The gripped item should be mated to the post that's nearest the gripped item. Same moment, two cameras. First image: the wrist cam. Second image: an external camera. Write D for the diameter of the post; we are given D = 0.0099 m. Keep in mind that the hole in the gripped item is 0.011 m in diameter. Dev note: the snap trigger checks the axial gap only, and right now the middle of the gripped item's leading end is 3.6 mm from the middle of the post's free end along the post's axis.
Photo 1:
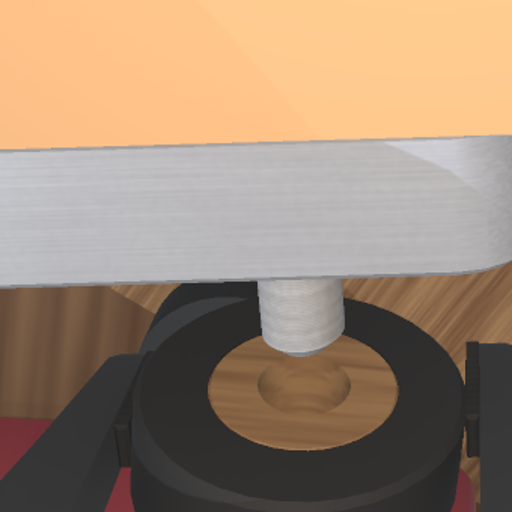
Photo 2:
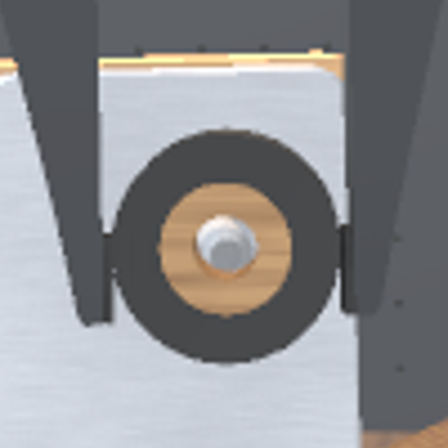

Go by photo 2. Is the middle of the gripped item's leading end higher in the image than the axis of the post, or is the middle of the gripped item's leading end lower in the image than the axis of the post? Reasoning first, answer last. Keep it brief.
Leading end at x=228, y=239, post at x=226, y=255
Gap along the axis ≈ 3.6 mm
Pushed straight on, it lands at x=226, y=237
Its miss has a component of 18.6 px up in the image
Scale that way ≈ 5.65 px/mm
Offset = 18.6 / 5.65 = 3.3 mm
=> Higher

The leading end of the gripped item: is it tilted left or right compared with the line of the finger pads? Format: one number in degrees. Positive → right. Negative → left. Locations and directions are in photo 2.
+8

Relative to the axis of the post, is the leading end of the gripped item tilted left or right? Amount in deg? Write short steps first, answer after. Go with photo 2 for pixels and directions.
Leading end at x=228, y=239
10 mm back along its center line: x=225, y=247
If it were straight, that would be at x=234, y=246
The difference has a component of 8.2 px left
At about 5.81 px/mm, that's 8.2 / 5.81 = 1.4 mm
Its tail end leans asin(1.4 / 10) = 8° that way, so its leading end points right
=> Right, 8°

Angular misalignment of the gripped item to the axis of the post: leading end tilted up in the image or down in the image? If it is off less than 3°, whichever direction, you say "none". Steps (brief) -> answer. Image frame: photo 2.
Leading end at x=228, y=239
10 mm back along its center line: x=225, y=247
If it were straight, that would be at x=234, y=246
The difference has a component of 0.8 px down in the image
At about 5.87 px/mm, that's 0.8 / 5.87 = 0.1 mm
Its tail end leans asin(0.1 / 10) = 1° that way, so its leading end points up in the image
=> none

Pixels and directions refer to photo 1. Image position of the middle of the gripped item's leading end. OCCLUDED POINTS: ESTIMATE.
x=304, y=384

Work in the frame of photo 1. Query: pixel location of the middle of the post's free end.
x=304, y=342

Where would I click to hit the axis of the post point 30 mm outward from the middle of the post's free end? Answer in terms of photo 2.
x=243, y=279

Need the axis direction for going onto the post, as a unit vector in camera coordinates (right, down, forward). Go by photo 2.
[-0.09, 0.04, 1.00]

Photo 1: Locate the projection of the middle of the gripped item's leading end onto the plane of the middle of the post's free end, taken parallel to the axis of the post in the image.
x=302, y=358
